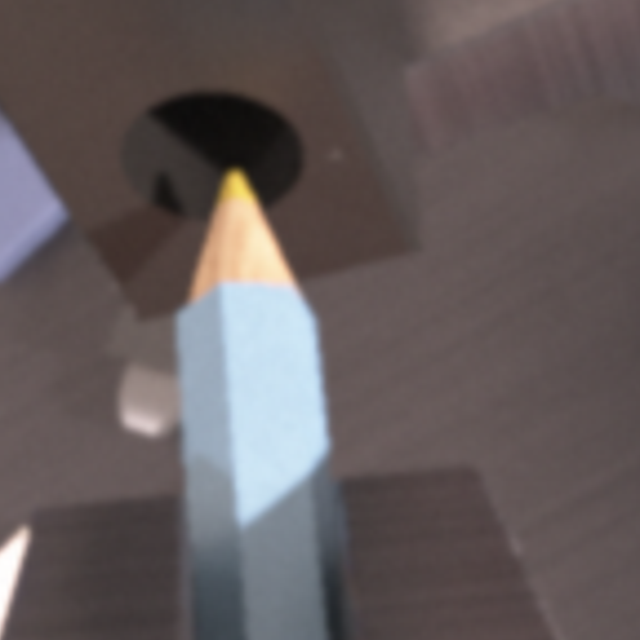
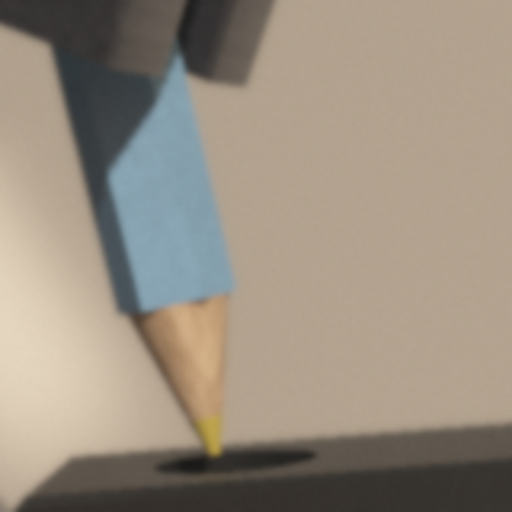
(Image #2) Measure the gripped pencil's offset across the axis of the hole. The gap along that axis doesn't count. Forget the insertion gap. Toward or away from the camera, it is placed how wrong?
Too much toward the camera
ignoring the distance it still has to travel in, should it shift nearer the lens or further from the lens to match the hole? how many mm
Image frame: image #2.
further from the lens, 1 mm
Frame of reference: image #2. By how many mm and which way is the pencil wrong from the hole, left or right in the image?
1 mm left
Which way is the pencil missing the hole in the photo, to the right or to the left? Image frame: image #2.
It's missing it to the left.
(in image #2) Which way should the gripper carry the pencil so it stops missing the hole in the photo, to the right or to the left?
It should carry it to the right.
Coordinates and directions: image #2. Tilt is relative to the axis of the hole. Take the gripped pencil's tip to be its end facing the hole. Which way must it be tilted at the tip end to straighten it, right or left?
left
